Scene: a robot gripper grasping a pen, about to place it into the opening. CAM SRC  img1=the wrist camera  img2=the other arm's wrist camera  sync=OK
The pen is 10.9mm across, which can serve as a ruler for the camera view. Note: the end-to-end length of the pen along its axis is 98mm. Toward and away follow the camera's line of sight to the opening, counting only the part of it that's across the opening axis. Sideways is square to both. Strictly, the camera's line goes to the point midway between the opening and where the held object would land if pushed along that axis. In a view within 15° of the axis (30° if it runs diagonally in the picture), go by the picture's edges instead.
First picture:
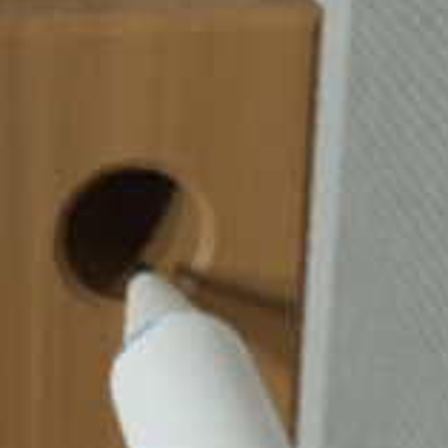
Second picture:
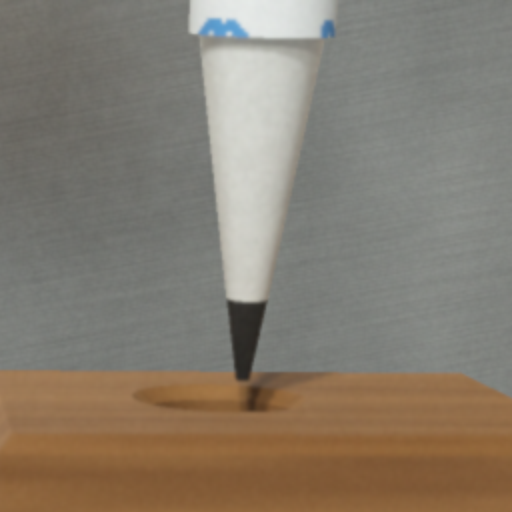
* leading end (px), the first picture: [138, 264]
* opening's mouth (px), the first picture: [134, 239]
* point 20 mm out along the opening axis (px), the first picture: [186, 325]
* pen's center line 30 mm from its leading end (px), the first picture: [190, 401]
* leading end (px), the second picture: [242, 379]
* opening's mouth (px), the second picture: [220, 397]
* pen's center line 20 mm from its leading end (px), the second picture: [257, 116]
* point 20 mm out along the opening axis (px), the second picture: [232, 135]
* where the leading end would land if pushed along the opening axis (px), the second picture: [241, 397]
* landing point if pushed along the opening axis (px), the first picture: [134, 258]
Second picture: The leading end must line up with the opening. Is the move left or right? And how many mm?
left, 2 mm
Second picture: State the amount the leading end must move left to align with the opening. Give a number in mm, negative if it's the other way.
+2
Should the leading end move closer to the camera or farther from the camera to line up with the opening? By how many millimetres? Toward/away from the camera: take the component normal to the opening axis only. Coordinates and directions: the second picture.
0 mm
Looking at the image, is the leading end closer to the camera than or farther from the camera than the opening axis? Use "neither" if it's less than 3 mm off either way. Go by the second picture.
neither
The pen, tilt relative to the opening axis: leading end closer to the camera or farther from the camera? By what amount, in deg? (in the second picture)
farther, 4 degrees
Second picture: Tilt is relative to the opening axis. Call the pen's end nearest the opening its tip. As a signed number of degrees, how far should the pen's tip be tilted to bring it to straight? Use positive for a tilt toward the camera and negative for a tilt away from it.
+4°
